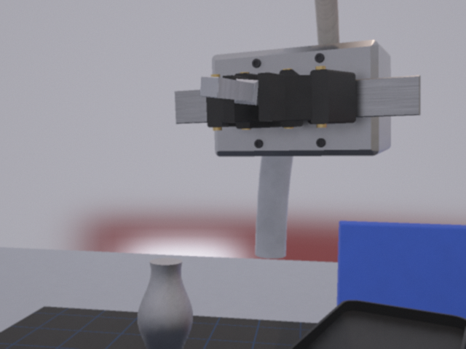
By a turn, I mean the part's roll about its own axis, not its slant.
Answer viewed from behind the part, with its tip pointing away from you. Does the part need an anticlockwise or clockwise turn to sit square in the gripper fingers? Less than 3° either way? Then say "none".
clockwise

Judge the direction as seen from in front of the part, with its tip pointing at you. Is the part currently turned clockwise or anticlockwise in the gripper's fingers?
clockwise
